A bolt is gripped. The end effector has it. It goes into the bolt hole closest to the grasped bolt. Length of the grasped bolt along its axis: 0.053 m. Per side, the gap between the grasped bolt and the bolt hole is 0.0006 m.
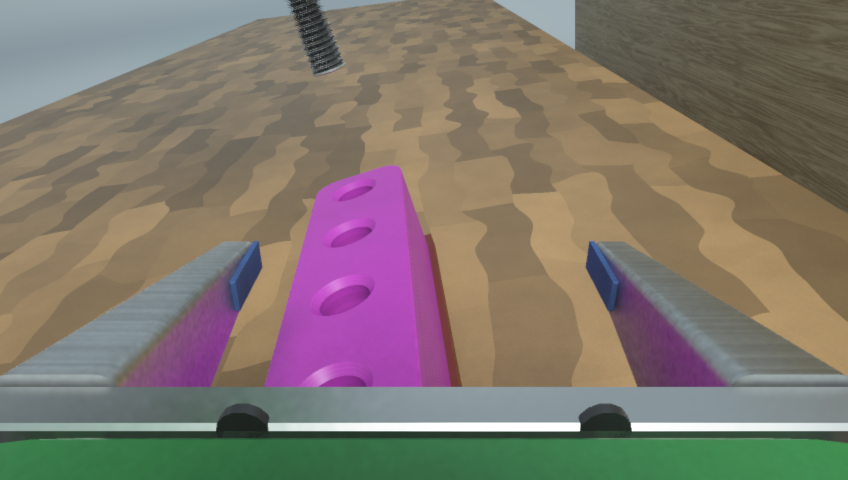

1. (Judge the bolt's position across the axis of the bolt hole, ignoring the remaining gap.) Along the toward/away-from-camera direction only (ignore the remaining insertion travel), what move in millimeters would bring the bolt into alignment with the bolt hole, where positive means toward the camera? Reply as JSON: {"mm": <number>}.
{"mm": 4.2}

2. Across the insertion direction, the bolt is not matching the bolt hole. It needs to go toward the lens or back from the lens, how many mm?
Toward the lens, 4.2 mm.

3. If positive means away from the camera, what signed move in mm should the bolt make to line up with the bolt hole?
-4.2 mm

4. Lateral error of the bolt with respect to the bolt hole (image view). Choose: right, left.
Right

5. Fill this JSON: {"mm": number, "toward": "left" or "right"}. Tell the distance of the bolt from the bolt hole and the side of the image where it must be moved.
{"mm": 7.1, "toward": "left"}

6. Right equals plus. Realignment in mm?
-7.1 mm
